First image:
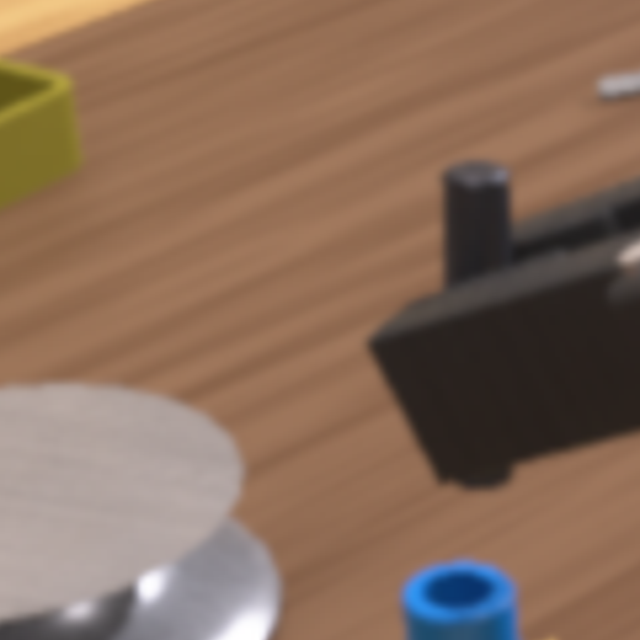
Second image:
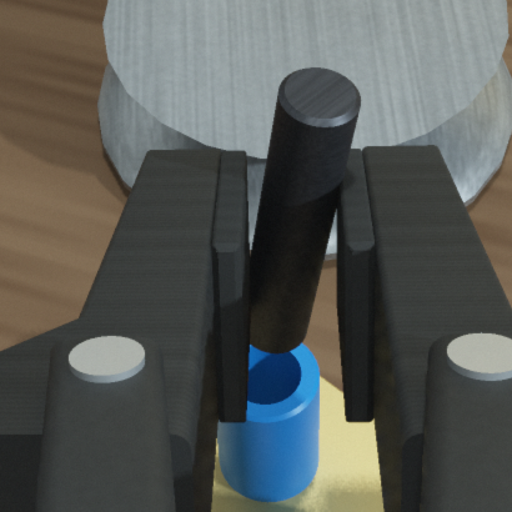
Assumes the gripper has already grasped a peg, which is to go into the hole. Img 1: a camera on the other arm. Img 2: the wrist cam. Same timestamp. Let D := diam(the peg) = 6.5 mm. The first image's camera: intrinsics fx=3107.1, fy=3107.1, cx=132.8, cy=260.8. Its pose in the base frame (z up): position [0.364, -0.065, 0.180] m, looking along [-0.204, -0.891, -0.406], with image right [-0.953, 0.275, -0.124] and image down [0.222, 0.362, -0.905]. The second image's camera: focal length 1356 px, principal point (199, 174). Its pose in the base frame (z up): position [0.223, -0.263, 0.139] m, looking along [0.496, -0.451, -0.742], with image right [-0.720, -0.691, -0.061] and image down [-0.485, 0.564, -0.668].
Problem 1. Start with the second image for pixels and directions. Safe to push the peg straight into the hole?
No. Swing the peg's rear end 8° left, pivoting on its leading end. Move the peg 0.9 mm left and 3.1 mm to the far side. Then guide it straight in.
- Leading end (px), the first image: (480, 480)
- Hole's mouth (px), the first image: (457, 590)
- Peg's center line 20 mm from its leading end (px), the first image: (477, 286)
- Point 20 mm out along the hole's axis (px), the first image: (440, 412)
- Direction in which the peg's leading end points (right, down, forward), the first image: [0.05, 0.95, 0.30]
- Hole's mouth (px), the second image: (265, 373)
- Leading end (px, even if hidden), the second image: (272, 327)
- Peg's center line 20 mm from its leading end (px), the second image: (300, 191)
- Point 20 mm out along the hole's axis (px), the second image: (259, 252)
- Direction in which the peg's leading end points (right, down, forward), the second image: [-0.08, 0.66, 0.75]
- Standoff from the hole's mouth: 12.5 mm
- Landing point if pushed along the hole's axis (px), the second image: (275, 399)
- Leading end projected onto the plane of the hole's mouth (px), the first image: (490, 590)
